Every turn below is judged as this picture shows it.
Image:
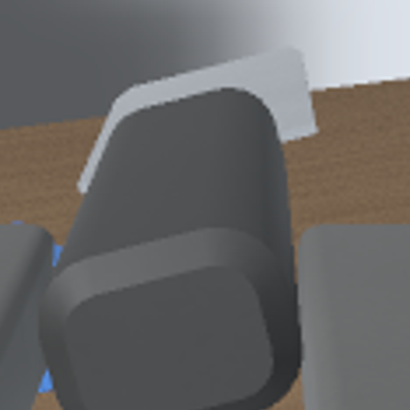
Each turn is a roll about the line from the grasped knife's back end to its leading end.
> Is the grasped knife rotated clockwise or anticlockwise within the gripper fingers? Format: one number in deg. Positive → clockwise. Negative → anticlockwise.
-15
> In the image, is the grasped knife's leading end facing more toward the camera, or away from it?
away
